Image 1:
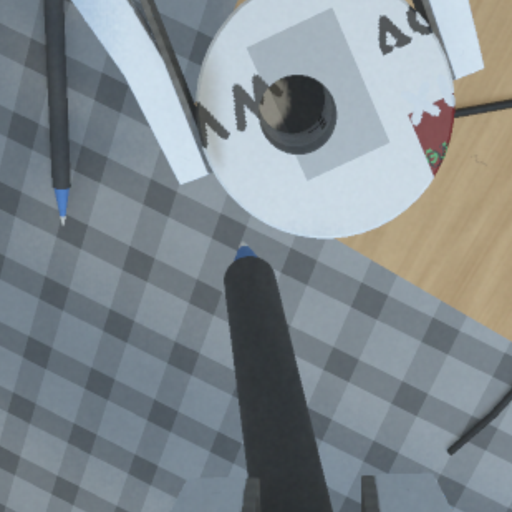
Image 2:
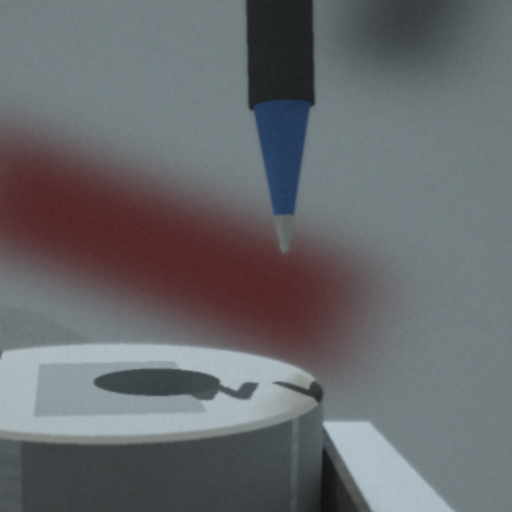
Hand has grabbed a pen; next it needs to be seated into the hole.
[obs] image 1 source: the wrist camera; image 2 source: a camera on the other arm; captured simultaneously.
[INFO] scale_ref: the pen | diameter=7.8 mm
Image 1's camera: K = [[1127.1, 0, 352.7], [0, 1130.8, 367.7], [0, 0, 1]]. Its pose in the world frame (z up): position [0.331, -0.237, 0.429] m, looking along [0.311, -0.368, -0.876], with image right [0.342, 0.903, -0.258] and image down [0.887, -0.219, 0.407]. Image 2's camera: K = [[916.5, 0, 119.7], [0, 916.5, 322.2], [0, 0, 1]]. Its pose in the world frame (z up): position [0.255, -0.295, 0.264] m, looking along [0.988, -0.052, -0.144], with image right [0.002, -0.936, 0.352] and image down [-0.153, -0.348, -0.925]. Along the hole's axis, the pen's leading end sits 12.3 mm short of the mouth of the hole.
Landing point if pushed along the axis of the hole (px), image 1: (243, 230)

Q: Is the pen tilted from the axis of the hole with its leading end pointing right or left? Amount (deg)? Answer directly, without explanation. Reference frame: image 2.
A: 2 deg right

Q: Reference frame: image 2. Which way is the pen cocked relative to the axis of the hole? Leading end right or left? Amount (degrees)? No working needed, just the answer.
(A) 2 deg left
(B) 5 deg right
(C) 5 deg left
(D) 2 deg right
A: D
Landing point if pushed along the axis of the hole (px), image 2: (282, 353)
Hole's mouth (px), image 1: (297, 115)
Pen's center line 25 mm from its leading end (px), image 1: (253, 299)
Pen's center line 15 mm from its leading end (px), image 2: (282, 125)
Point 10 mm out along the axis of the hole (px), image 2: (156, 286)
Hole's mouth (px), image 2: (156, 381)
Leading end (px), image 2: (284, 252)
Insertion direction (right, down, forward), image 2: [0.01, 0.99, 0.15]
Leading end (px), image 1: (243, 243)
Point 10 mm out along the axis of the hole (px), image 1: (300, 120)
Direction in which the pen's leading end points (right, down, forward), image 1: [-0.15, -0.42, 0.90]

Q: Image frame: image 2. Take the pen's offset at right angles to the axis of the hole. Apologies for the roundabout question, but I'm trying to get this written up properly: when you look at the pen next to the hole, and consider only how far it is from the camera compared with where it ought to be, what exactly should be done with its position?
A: Move it closer to the camera

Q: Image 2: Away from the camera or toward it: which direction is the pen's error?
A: Away from the camera.

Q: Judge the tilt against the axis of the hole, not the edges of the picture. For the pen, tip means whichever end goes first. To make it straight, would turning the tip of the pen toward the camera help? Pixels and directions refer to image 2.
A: No

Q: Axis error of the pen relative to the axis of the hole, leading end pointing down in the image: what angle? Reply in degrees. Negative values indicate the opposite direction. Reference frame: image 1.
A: -7
